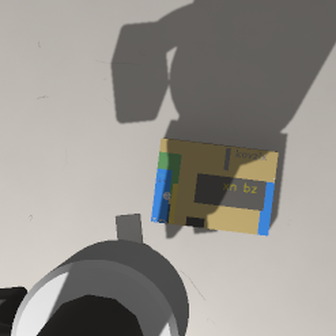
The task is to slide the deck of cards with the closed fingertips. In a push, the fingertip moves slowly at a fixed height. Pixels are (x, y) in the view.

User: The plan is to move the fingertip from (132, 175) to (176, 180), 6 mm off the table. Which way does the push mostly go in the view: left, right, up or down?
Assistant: right

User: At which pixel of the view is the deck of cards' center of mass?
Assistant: (215, 186)

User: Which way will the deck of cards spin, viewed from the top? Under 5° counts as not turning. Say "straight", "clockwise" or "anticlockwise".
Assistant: straight
